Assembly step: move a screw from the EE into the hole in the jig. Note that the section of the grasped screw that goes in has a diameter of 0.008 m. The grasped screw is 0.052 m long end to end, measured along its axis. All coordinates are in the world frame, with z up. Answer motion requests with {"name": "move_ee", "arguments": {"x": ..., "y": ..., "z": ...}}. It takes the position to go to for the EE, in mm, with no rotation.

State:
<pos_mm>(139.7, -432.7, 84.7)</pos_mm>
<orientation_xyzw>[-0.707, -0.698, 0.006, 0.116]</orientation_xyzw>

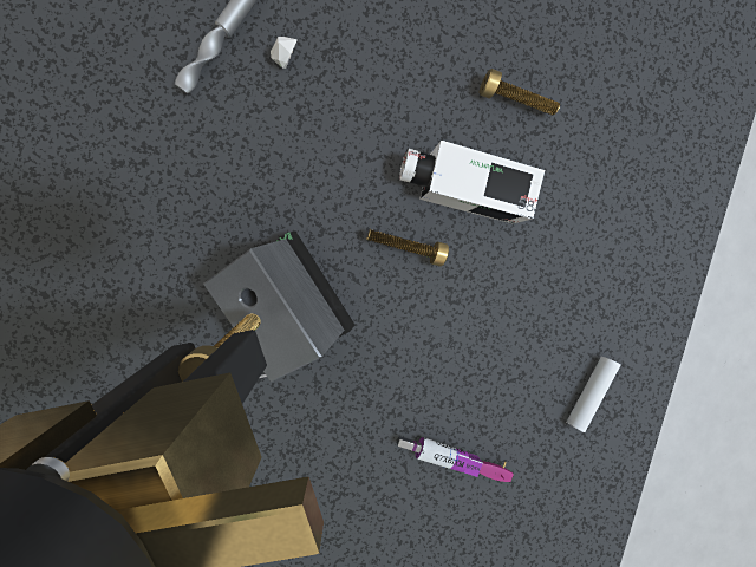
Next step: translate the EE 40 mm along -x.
{"name": "move_ee", "arguments": {"x": 99.7, "y": -432.7, "z": 84.7}}
